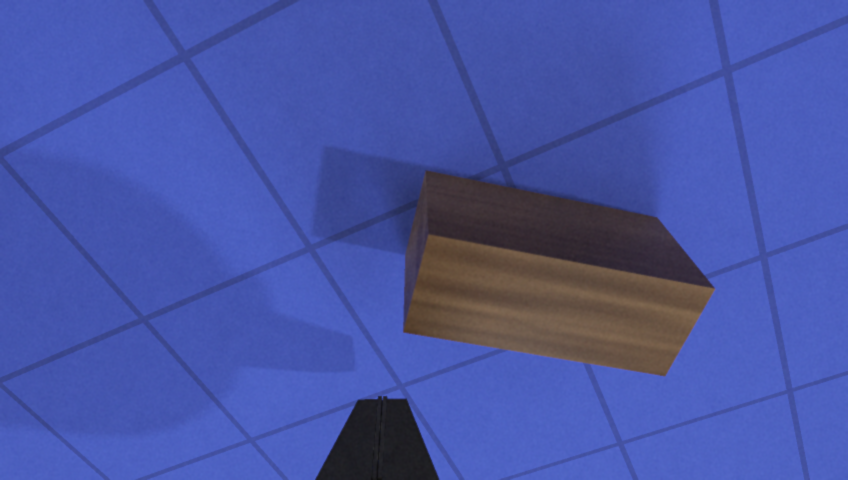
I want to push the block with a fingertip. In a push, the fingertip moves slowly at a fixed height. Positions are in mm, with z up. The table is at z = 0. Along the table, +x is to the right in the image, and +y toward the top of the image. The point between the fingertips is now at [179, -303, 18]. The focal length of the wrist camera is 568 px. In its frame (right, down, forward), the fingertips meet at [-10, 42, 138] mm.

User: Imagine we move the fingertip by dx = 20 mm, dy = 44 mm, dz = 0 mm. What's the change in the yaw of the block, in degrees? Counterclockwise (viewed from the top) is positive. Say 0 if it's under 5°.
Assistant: -32
